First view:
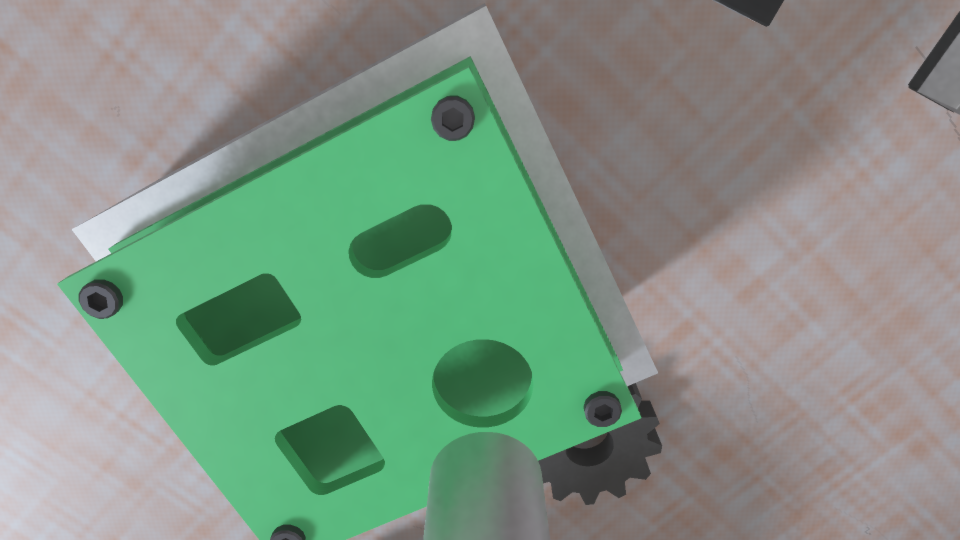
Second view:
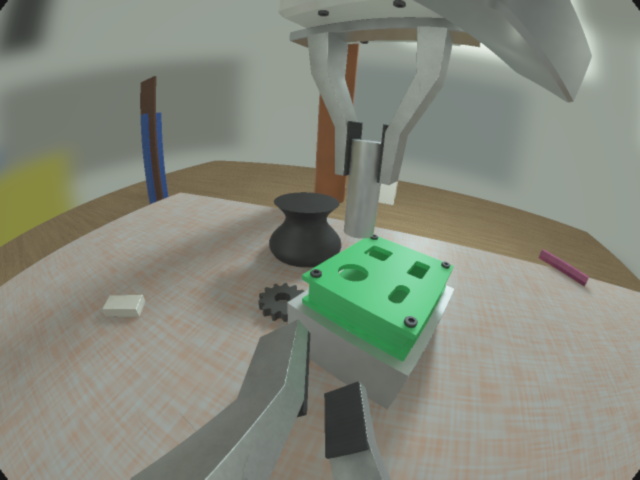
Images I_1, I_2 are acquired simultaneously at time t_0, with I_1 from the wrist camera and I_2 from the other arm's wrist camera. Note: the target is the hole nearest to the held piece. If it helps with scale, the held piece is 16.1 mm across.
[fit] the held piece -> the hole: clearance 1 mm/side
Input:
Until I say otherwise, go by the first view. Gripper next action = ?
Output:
It's lined up and straight, so guide it straight in.
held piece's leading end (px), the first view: (485, 478)
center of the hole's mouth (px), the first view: (482, 384)
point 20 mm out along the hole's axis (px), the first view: (483, 453)
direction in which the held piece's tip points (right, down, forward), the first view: [0.00, -0.37, 0.93]
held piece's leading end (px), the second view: (358, 231)
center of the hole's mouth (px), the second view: (353, 272)
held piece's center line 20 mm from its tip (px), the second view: (363, 195)
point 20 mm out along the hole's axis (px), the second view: (357, 241)
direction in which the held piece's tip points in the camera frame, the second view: [-0.05, 0.89, 0.45]
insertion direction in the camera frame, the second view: [-0.06, 0.89, 0.45]
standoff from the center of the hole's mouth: 26.0 mm
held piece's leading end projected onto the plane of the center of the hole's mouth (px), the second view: (352, 272)
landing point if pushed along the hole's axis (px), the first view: (484, 384)
